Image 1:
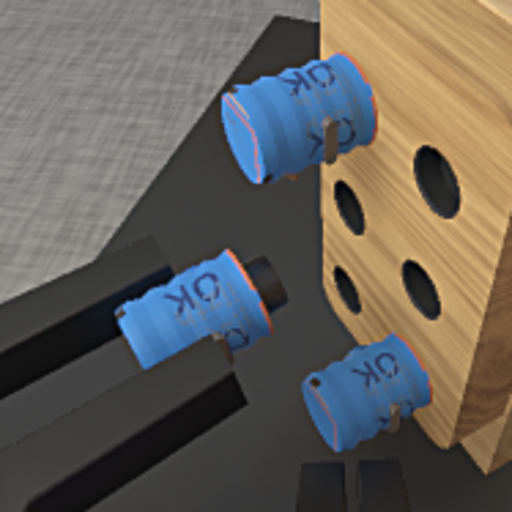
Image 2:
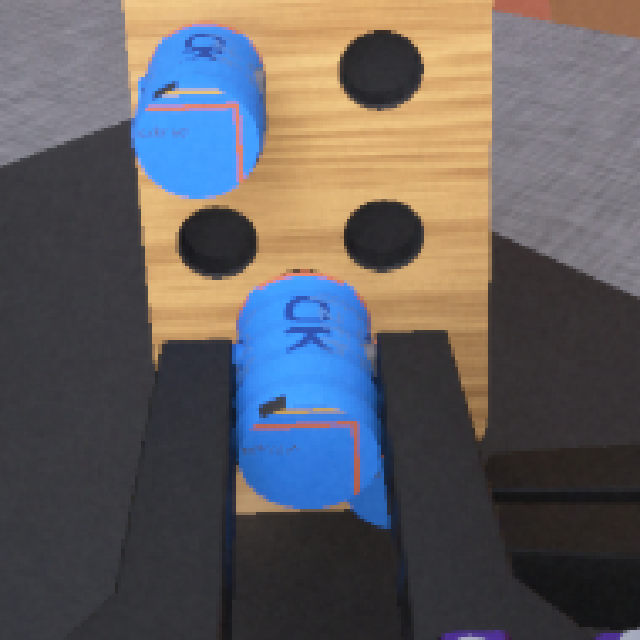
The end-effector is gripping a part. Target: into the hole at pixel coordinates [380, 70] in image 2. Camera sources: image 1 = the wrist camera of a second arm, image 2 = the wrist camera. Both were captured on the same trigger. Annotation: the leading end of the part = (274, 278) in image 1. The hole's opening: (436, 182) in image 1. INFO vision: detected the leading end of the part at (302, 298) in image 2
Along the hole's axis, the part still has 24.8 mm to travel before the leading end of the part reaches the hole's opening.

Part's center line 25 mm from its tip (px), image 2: (308, 438)

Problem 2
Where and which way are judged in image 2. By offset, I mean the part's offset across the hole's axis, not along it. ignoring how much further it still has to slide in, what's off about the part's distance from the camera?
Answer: it's too far
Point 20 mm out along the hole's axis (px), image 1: (332, 227)
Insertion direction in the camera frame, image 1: [0.86, -0.38, 0.35]
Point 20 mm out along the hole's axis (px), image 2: (393, 126)

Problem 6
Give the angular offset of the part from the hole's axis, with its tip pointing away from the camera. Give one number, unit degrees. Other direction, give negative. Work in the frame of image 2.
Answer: -7.6
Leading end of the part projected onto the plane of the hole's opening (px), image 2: (299, 211)
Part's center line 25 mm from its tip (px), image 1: (153, 345)
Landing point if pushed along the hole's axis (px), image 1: (384, 229)

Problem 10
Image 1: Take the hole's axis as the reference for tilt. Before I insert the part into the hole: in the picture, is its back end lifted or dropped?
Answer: Dropped
